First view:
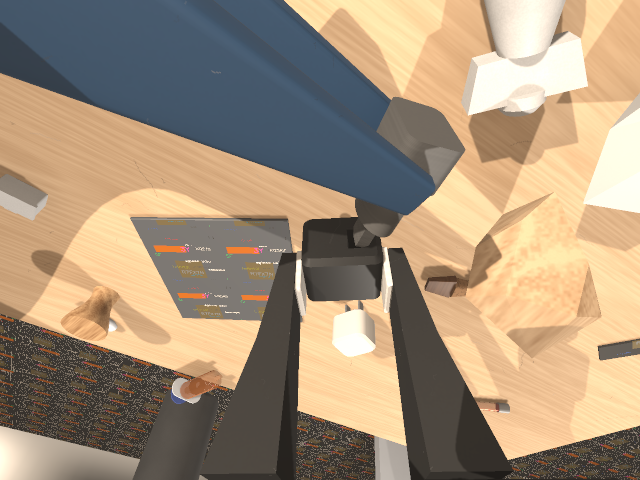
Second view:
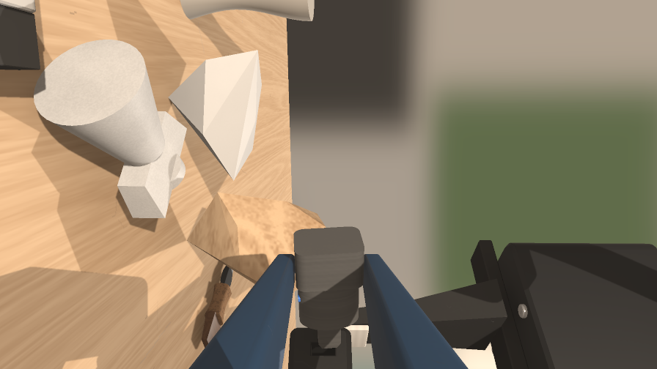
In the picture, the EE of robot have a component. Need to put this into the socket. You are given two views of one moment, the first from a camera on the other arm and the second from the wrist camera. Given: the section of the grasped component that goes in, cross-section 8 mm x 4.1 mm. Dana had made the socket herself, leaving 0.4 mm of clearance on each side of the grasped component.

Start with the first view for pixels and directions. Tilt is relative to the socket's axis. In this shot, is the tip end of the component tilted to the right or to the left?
It's tilted to the left.
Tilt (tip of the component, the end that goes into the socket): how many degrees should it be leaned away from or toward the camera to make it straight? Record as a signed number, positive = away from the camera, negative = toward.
2°
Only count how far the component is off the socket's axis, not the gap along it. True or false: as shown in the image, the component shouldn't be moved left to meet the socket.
False
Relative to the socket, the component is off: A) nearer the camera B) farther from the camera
A
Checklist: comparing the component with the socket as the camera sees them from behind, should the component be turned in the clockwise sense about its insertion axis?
Yes
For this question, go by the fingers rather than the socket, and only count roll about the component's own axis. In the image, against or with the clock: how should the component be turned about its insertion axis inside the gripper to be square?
with the clock
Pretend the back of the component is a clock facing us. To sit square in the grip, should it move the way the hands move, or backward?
It should move the way the hands move, 5°.
